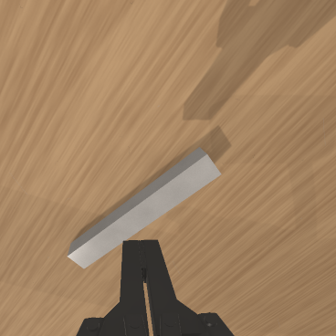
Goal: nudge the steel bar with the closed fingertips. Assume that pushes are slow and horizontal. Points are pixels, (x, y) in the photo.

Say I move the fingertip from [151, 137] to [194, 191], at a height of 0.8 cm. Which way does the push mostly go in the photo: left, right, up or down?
down

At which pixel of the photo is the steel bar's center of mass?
[136, 212]

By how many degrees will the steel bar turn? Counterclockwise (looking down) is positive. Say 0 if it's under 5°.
-23
